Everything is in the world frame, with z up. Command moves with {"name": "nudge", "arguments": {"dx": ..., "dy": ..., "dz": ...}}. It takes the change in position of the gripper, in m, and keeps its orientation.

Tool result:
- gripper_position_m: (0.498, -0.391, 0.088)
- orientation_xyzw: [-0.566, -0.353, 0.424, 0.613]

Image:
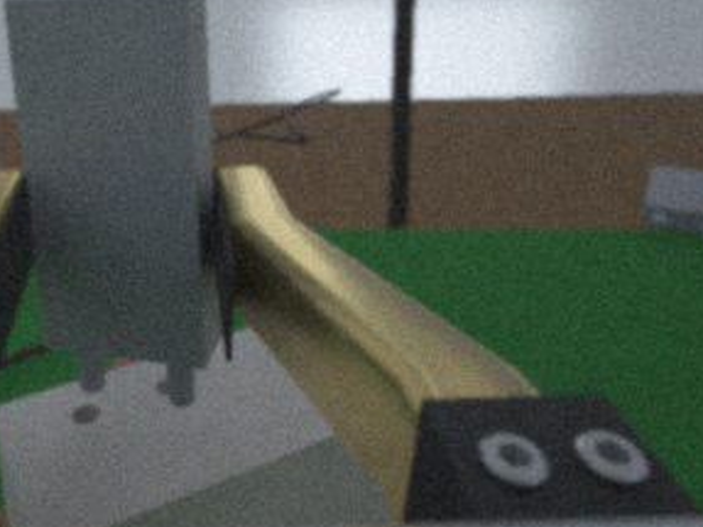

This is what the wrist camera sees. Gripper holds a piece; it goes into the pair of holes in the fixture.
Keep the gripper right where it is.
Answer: {"name": "nudge", "arguments": {"dx": 0.000, "dy": 0.000, "dz": 0.000}}
